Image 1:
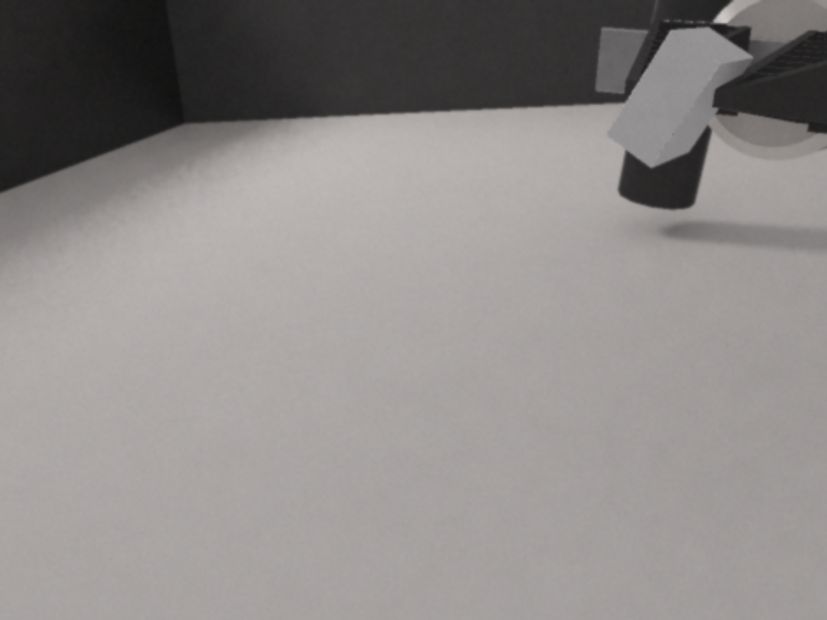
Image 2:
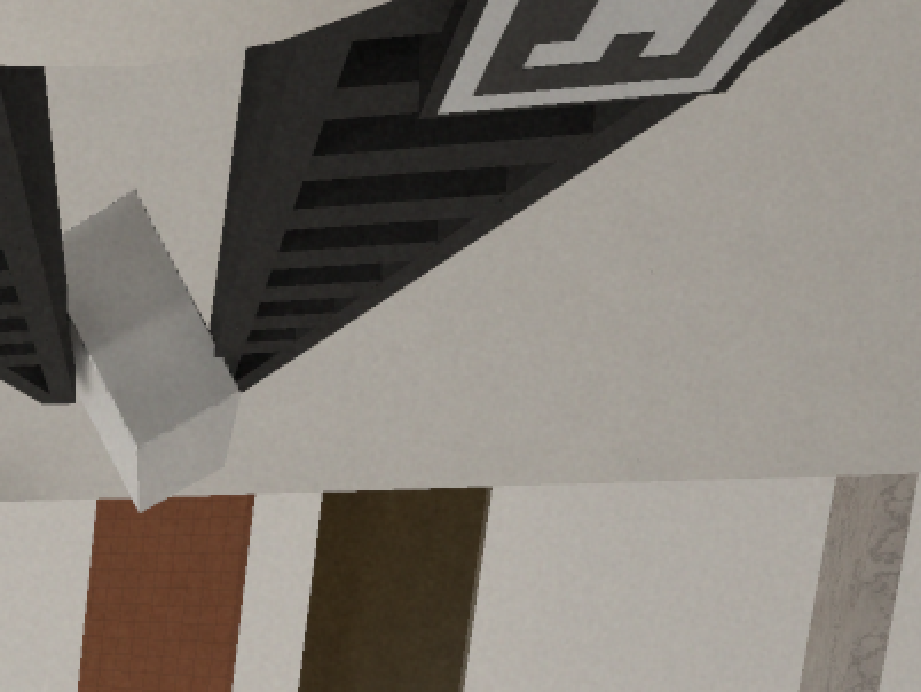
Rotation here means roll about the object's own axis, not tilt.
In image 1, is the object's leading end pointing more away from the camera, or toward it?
toward

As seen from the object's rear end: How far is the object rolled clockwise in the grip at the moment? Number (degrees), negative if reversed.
-27.3
